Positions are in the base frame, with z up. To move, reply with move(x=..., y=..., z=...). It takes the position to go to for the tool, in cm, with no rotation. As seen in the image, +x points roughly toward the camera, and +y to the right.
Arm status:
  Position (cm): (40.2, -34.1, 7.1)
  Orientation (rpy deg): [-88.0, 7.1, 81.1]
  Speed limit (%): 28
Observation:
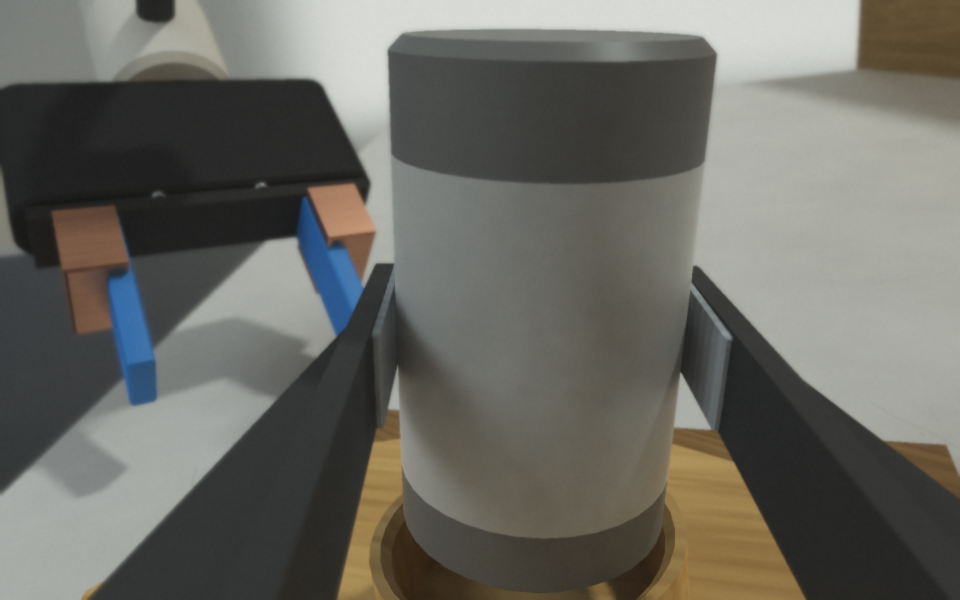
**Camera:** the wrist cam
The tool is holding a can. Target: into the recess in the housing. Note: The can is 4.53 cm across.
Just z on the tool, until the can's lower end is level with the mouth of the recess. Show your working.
Now at (40.2, -34.1, 7.1)
Move by (0.0, 0.0, -0.4)
x: 40.2 + 0.0 = 40.2
y: -34.1 + 0.0 = -34.1
z: 7.1 - 0.4 = 6.7
Answer: move(x=40.2, y=-34.1, z=6.7)
